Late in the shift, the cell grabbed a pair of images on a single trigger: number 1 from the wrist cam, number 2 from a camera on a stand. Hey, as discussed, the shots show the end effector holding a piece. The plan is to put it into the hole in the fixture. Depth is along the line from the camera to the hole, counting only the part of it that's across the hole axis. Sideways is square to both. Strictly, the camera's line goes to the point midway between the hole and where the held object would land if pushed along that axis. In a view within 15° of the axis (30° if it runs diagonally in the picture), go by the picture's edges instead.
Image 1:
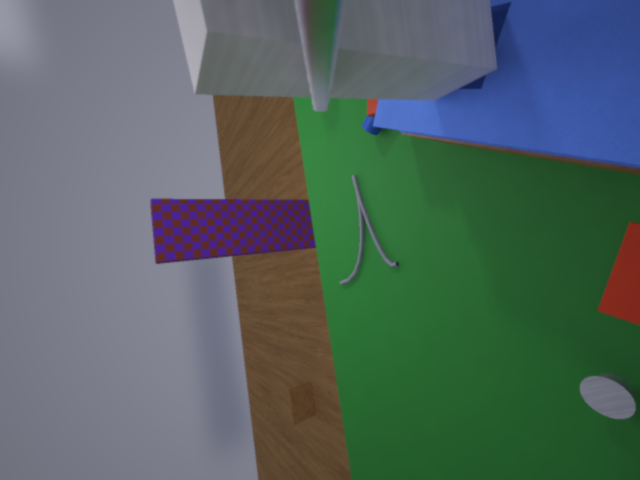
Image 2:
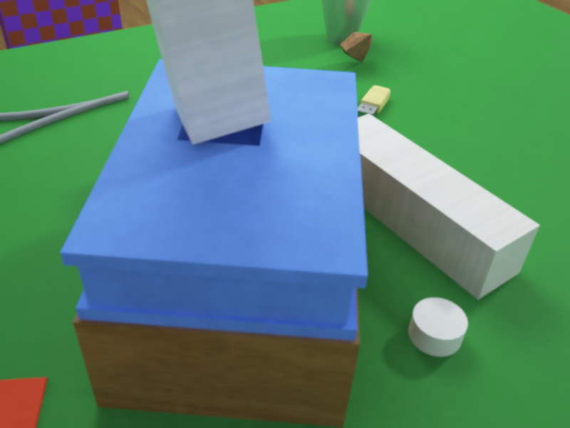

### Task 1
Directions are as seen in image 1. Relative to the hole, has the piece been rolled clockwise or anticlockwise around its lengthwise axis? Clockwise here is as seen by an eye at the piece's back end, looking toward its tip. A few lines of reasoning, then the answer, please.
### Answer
Across its tip, its midline runs from [453, 15] to [462, 86]
Matched to the hole, that would run from [467, 8] to [449, 89]
So it's rolled about 24° anticlockwise
Answer: Anticlockwise
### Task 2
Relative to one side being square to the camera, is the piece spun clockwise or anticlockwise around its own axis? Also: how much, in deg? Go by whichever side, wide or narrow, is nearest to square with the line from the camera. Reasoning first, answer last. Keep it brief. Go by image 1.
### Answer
Across its tip, its midline runs from [453, 15] to [462, 86]
Square to the camera, that would run from [473, 7] to [444, 89]
So it's rolled about 35° anticlockwise
Answer: Anticlockwise, 35°
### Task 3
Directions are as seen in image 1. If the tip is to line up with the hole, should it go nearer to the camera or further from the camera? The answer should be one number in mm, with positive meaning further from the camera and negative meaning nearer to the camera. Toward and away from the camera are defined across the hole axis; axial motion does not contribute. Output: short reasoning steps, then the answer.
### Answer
Image 1: tip at [458, 51], hole at [462, 51]
Image 2: tip at [221, 114], hole at [224, 121]
Let g be the gap along the axis, d the offset away from image 1's camera, and s the offset downward in image 1
s ≈ 0.6 mm
In image 1 it looks 1.7 mm out along the axis: 0.63 g + 0.77 d = 1.7
In image 2 it looks 3.0 mm out along the axis: 0.86 g + 0.44 d + 0.27 s = 3.0
Solving: g = 3.7 mm, d = -0.8 mm
Answer: +0.8
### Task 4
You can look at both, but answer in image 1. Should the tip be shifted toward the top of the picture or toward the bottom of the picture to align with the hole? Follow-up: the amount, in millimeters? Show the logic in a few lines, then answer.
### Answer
Tip at [458, 51], hole at [462, 51]
Gap along the axis ≈ 3.6 mm
Pushed straight in, it lands at [462, 53]
Its miss has a component of 1.7 px toward the bottom of the picture
Scale that way ≈ 2.65 px/mm
Offset = 1.7 / 2.65 = 0.6 mm
Answer: Up, 0.6 mm
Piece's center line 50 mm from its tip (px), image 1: [381, 38]
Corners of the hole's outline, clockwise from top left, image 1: [444, 17], [511, 1], [481, 88], [425, 89]
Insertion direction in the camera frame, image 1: [0.84, -0.07, 0.53]
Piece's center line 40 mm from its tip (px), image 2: [201, 20]
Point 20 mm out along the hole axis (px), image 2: [222, 77]
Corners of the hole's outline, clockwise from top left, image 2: [191, 99], [266, 104], [259, 146], [176, 140]
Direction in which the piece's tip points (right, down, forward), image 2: [0.12, 0.76, 0.63]
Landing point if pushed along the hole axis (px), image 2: [221, 121]
